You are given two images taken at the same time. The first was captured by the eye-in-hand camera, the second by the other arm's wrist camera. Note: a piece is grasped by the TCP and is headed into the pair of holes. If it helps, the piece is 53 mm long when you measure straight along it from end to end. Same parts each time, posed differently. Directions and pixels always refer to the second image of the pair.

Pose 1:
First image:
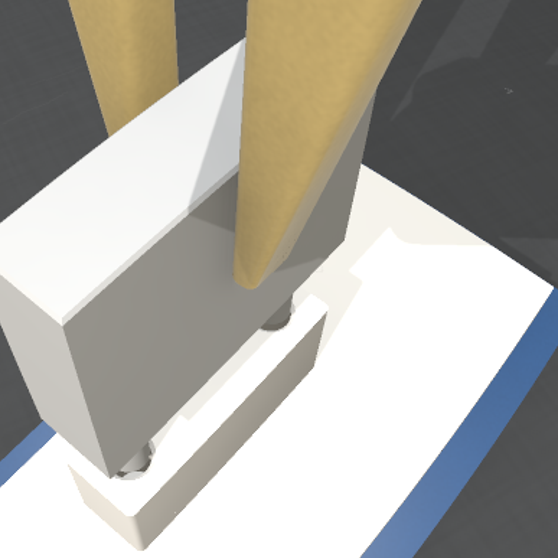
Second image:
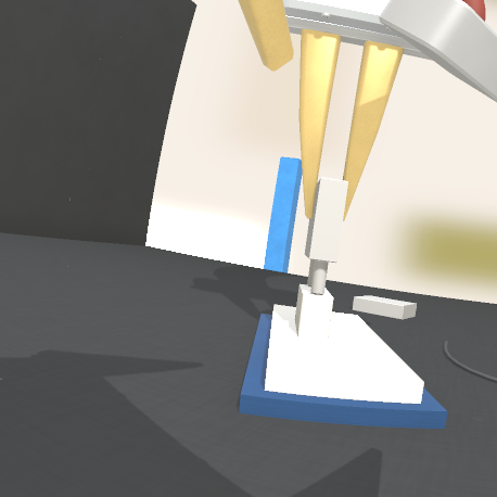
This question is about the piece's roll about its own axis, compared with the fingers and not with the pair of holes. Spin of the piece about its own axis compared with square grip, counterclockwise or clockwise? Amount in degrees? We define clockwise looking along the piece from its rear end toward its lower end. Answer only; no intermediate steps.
0°

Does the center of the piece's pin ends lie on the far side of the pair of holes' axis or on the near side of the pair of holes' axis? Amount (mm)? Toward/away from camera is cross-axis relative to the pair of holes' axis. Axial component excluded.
0 mm

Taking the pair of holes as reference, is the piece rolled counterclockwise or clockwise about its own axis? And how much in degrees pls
0°

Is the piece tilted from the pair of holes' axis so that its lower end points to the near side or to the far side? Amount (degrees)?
0°
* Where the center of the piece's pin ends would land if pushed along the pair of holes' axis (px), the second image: (314, 290)
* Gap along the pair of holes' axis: 0 mm

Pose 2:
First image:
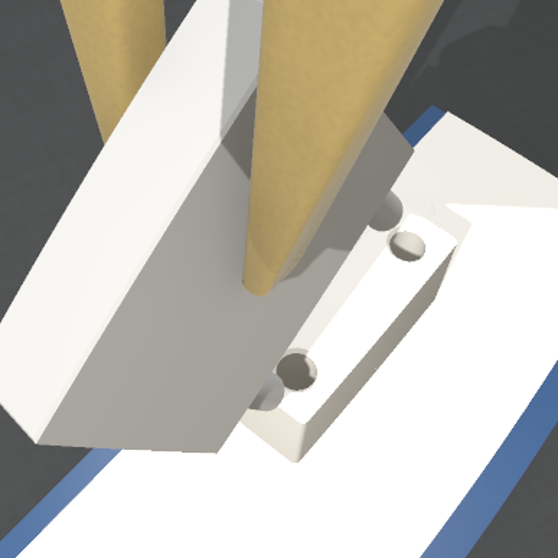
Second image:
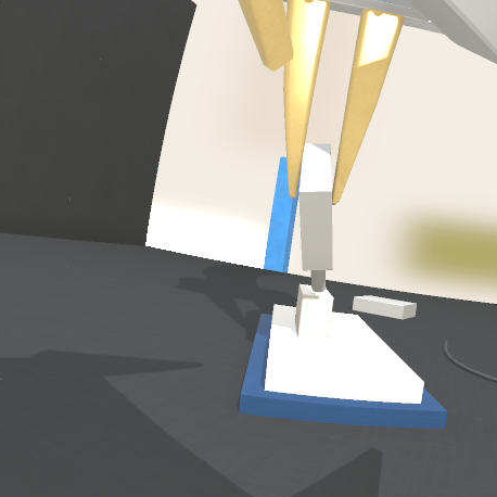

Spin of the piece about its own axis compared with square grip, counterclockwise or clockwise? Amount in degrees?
Counterclockwise, 1°

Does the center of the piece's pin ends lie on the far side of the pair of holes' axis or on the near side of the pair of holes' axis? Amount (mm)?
Near side, 10 mm

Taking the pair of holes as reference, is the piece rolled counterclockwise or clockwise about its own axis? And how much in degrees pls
Clockwise, 2°

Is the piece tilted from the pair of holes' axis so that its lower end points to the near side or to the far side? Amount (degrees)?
Far side, 33°
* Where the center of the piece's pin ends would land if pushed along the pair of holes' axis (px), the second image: (315, 292)
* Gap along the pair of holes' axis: 12 mm

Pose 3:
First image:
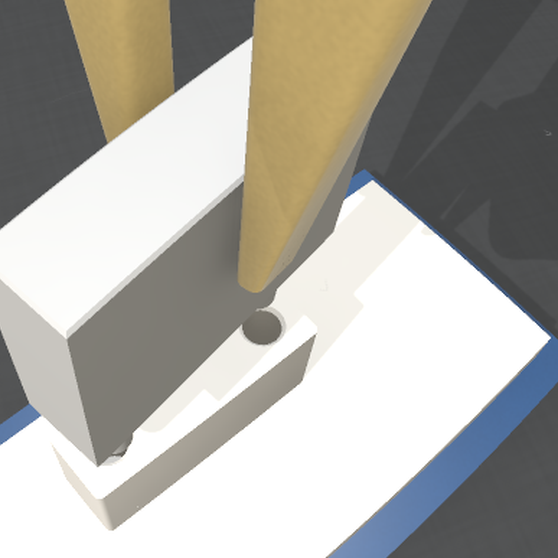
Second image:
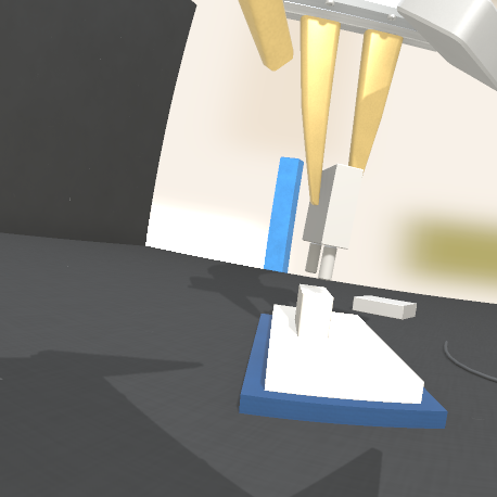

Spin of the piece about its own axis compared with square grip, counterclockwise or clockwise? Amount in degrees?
0°

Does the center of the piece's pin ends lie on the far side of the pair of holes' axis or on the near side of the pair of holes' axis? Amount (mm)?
0 mm

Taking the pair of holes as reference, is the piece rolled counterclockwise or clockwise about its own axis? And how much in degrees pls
Counterclockwise, 8°

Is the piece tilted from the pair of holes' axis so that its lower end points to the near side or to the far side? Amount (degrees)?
0°
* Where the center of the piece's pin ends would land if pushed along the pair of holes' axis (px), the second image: (315, 290)
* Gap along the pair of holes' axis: 7 mm

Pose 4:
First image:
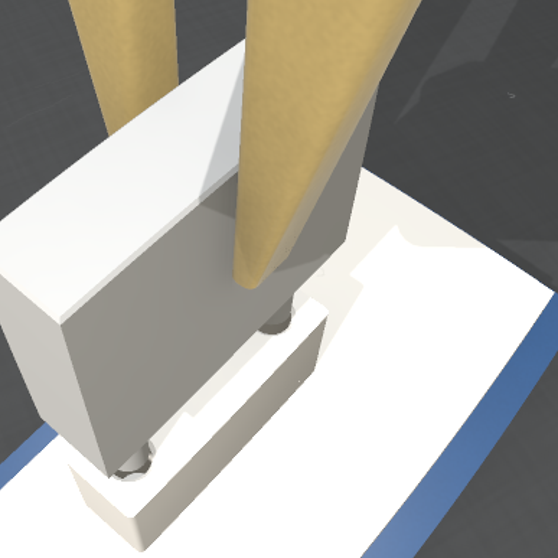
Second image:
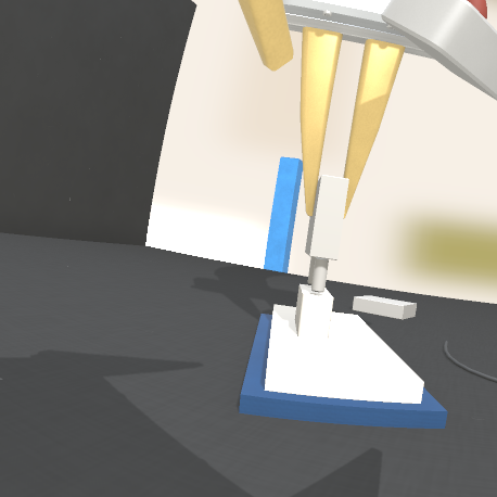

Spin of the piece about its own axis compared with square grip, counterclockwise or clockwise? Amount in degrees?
0°

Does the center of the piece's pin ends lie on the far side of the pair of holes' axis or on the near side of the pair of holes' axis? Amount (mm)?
0 mm

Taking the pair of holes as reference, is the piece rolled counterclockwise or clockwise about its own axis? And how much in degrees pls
0°

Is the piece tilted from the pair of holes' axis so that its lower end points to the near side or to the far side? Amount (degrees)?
0°
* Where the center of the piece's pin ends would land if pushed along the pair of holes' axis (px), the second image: (315, 290)
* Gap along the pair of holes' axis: 1 mm

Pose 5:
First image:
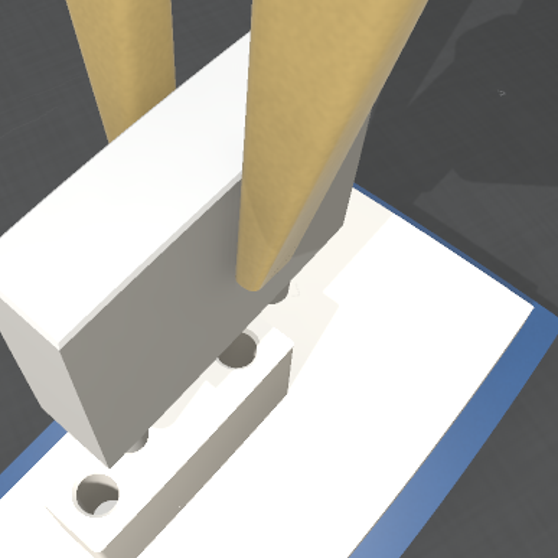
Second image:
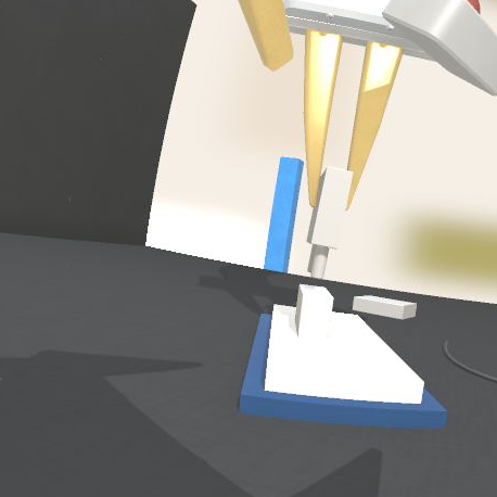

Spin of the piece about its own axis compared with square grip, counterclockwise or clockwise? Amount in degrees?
0°

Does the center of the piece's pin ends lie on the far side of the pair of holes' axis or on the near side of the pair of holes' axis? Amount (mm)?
Far side, 9 mm

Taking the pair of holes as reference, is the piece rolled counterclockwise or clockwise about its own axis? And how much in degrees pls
0°
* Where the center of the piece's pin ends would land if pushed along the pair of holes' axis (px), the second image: (312, 288)
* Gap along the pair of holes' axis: 7 mm
